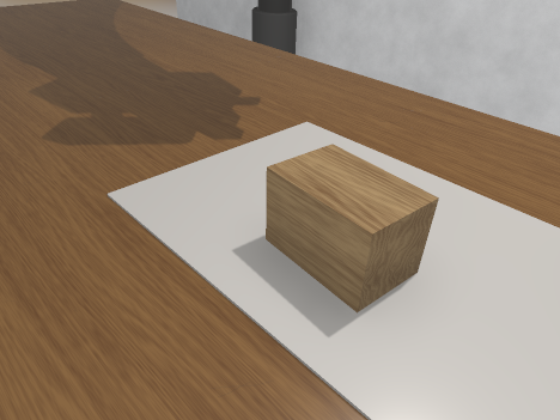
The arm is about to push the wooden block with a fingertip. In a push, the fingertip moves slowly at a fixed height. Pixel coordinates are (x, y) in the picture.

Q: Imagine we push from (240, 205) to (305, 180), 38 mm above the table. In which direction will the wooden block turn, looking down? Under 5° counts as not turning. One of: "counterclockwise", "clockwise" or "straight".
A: clockwise
